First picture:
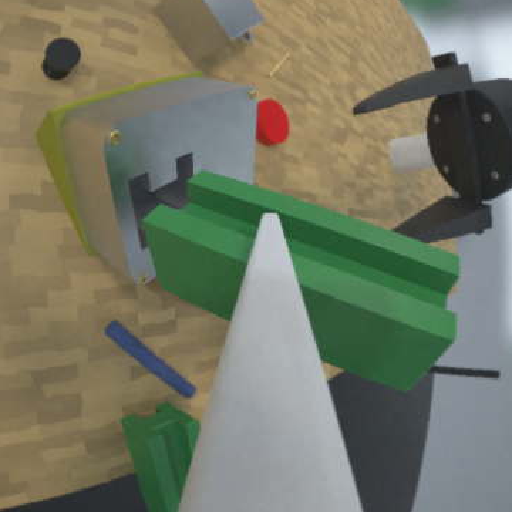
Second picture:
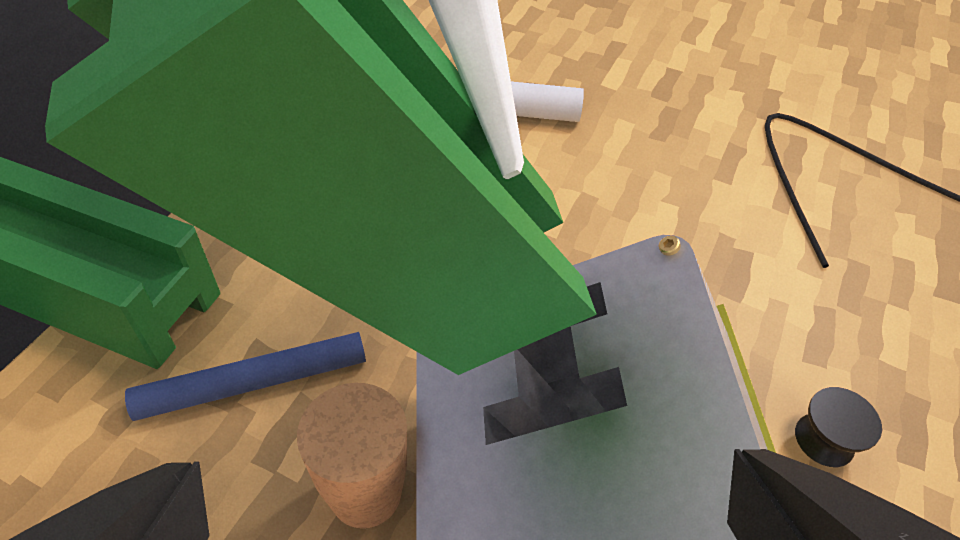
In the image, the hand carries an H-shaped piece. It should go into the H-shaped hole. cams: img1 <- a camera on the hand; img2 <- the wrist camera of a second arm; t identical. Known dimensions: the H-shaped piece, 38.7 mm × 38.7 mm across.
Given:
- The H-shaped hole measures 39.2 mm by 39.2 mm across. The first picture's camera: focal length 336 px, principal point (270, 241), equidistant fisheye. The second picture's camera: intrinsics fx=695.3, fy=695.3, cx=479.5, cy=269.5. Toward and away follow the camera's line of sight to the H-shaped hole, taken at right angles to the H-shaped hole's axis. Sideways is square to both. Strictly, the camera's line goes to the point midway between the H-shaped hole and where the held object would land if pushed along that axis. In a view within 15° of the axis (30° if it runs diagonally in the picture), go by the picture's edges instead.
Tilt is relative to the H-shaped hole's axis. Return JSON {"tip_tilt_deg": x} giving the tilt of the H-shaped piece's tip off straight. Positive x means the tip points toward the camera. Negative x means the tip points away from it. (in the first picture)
{"tip_tilt_deg": 8}
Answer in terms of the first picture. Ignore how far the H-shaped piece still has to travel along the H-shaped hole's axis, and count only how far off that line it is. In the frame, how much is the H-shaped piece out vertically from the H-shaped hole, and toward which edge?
8.6 mm, toward the bottom edge
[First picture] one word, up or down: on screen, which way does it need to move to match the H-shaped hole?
up
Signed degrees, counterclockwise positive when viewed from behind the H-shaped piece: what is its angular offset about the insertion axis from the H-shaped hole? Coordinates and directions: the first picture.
+5
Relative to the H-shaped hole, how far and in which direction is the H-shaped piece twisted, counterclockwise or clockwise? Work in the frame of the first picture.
It's twisted 5° counterclockwise.
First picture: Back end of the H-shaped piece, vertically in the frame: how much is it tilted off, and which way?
6°, up
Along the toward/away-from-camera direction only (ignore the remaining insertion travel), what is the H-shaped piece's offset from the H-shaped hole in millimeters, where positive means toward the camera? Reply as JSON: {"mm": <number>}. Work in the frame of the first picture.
{"mm": 8.7}
